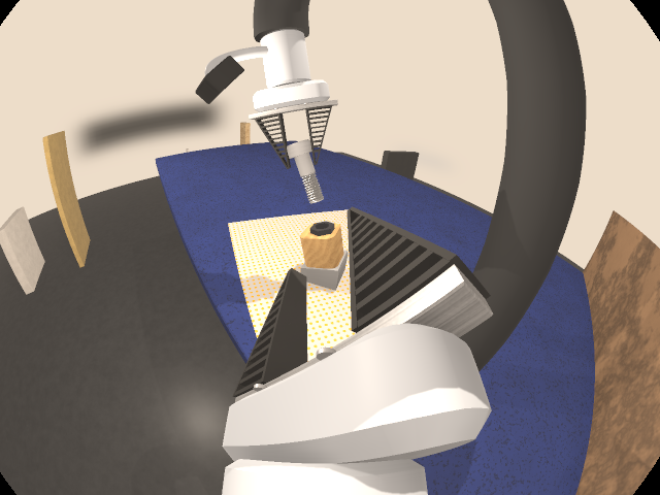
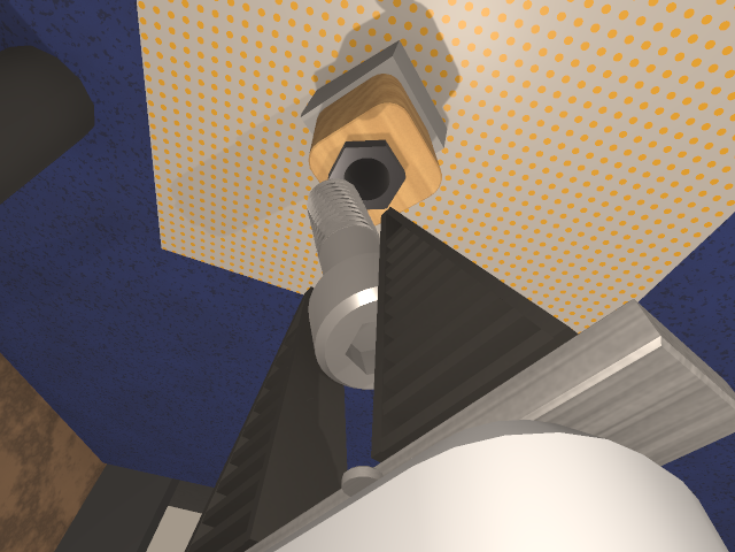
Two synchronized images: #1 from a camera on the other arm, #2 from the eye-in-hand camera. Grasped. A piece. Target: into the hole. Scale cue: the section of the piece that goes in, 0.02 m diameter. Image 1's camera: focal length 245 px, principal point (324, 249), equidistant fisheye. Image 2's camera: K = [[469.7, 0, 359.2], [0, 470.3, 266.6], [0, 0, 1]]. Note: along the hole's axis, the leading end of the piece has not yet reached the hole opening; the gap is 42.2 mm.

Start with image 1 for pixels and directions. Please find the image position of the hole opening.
(322, 225)
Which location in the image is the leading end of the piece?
(316, 201)
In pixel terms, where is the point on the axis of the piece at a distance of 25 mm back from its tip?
(310, 182)
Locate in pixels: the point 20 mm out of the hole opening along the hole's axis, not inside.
(320, 212)
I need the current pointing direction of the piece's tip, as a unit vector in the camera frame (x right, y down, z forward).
[0.30, 0.88, 0.36]
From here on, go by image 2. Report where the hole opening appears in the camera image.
(366, 179)
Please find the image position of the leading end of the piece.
(333, 203)
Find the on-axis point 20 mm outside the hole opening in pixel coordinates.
(367, 201)
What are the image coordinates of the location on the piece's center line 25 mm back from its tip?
(345, 236)
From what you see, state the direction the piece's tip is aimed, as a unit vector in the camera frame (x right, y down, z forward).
[-0.19, -0.53, 0.83]
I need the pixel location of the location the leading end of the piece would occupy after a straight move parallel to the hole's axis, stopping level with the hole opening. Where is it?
(337, 156)
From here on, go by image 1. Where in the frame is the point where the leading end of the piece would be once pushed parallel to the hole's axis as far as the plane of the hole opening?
(321, 231)
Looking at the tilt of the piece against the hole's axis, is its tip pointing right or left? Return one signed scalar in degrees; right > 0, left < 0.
+9
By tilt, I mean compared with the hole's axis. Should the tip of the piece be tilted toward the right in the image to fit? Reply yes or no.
no
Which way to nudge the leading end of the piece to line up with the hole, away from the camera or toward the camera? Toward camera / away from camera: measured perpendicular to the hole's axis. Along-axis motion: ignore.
away
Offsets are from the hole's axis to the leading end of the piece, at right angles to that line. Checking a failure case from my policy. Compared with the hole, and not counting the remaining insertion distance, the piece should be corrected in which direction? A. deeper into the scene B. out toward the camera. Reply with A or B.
A
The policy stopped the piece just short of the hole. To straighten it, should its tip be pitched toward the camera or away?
Its tip should be pitched away from the camera.
